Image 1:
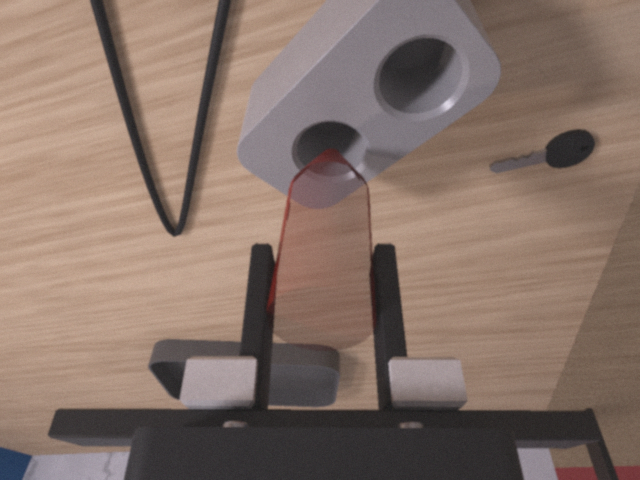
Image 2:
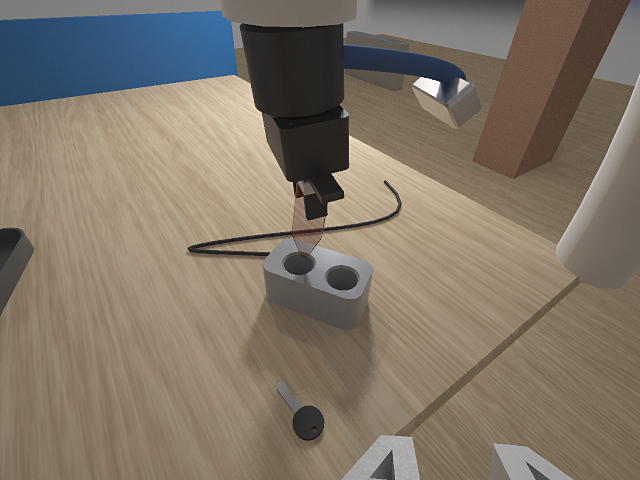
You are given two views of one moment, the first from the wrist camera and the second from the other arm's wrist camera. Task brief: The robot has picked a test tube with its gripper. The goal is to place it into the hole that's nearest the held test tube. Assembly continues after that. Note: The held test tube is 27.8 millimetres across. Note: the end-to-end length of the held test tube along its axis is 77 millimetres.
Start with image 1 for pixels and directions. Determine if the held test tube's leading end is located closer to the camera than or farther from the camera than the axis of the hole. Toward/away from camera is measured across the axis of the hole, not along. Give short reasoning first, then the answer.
Image 1: leading end at (331, 156), hole at (331, 153)
Image 2: leading end at (304, 255), hole at (298, 262)
Let g be the gap along the axis, d the offset away from image 1's camera, and s the offset to the right in image 1
s ≈ 0.1 mm
In image 1 it looks 0.9 mm out along the axis: 0.64 g + 0.77 d = 0.9
In image 2 it looks 6.4 mm out along the axis: 0.73 g - 0.18 d - 0.66 s = 6.4
Solving: g = 7.6 mm, d = -5.1 mm
=> closer

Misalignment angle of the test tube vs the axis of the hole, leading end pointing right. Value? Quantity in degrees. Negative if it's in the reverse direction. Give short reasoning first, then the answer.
Leading end at (331, 156)
50 mm back along its center line: (325, 247)
If it were straight, that would be at (330, 261)
The difference has a component of 4.6 px left
At about 3.28 px/mm, that's 4.6 / 3.28 = 1.4 mm
Its tail end leans asin(1.4 / 50) = 2° that way, so its leading end points right
=> 2

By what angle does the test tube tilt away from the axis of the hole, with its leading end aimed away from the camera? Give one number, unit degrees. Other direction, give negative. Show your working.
Leading end at (331, 156)
50 mm back along its center line: (325, 247)
If it were straight, that would be at (330, 261)
The difference has a component of 12.7 px closer to the camera
At about 1.96 px/mm, that's 12.7 / 1.96 = 6.5 mm
Its tail end leans asin(6.5 / 50) = 7° that way, so its leading end points farther from the camera
=> 7

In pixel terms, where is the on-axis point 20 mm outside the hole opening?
(330, 188)

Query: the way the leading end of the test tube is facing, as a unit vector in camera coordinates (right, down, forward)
[0.06, -0.69, 0.72]

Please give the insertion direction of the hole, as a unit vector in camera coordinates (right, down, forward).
[0.03, -0.78, 0.63]

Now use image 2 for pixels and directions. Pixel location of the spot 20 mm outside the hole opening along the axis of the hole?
(298, 246)

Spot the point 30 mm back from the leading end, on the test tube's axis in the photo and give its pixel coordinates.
(307, 229)

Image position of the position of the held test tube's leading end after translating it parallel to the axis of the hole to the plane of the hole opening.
(304, 261)

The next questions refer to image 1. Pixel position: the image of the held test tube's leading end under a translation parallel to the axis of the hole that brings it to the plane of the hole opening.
(331, 143)

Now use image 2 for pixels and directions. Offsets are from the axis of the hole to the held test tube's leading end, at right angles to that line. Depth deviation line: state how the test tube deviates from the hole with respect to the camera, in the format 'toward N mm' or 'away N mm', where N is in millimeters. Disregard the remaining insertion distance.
away 1.3 mm

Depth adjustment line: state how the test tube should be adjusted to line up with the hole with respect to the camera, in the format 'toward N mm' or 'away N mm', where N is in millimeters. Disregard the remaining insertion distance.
toward 1.3 mm

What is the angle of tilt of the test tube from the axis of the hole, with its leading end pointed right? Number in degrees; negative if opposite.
-7

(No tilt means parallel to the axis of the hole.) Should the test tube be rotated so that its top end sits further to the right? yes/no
no

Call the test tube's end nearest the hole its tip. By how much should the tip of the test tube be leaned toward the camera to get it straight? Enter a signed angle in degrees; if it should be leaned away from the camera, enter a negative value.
-4°

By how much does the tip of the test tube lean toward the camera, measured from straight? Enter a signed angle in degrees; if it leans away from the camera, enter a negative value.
4°
